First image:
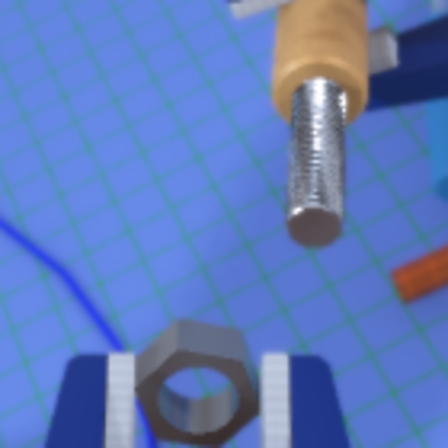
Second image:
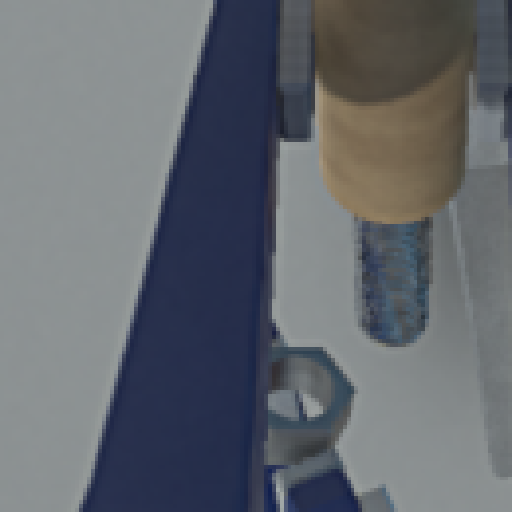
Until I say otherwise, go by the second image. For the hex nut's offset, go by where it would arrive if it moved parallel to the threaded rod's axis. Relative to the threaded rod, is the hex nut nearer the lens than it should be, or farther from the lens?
Farther
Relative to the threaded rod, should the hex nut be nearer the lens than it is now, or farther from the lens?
Nearer
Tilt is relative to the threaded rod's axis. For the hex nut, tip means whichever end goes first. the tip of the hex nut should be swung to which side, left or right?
left
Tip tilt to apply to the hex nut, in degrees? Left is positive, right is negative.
+9°
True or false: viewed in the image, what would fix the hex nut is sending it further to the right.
True
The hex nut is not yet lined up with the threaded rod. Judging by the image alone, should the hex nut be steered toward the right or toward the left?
Toward the right
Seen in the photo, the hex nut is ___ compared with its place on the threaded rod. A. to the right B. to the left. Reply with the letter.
B
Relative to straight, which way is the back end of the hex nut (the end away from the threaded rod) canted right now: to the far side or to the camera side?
Camera side
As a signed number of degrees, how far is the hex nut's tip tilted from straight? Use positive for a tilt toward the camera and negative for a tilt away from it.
-8°
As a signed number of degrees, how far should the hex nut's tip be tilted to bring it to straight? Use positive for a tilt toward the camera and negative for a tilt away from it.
+8°
